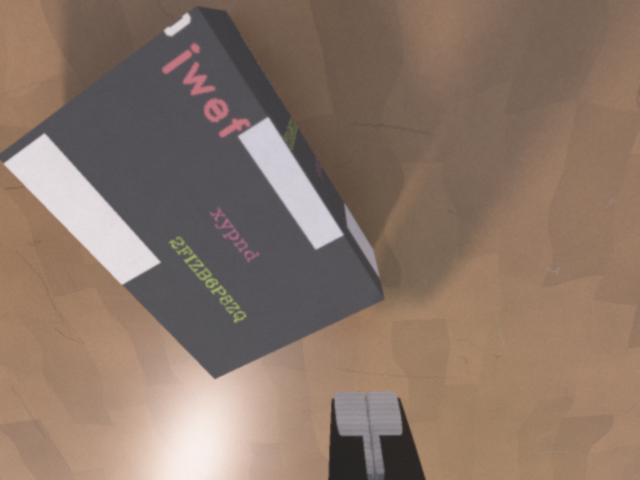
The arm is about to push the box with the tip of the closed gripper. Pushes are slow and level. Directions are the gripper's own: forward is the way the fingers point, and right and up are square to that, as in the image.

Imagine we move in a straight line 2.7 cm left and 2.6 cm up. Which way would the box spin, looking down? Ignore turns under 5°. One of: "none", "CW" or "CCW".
CW

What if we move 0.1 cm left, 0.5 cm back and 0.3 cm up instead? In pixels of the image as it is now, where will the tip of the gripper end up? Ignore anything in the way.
(363, 413)

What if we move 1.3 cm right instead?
(412, 405)
